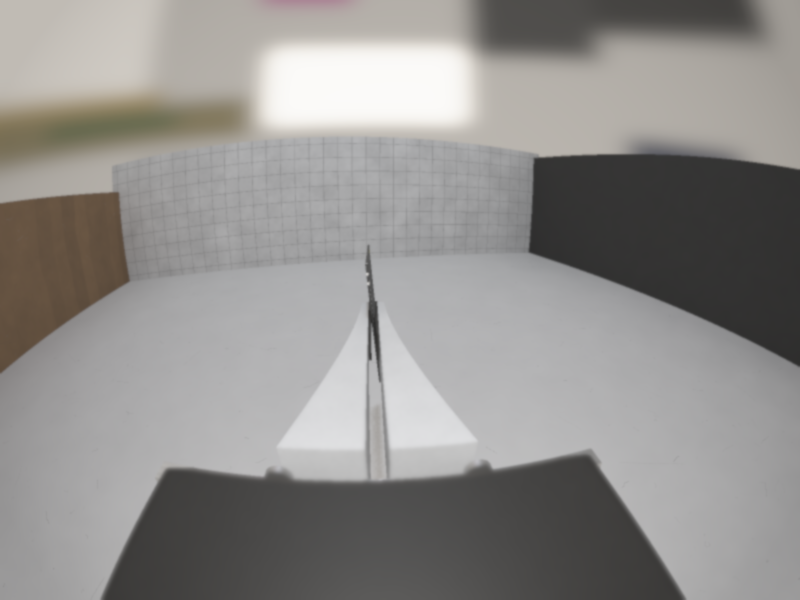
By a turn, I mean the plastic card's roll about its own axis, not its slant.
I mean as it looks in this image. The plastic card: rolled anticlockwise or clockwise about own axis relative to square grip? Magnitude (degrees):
anticlockwise, 5°

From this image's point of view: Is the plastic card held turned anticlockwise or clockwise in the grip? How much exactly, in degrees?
anticlockwise, 5°

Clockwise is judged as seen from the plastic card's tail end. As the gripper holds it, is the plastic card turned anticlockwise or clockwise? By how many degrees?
anticlockwise, 5°

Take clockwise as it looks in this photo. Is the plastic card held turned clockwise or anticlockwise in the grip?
anticlockwise
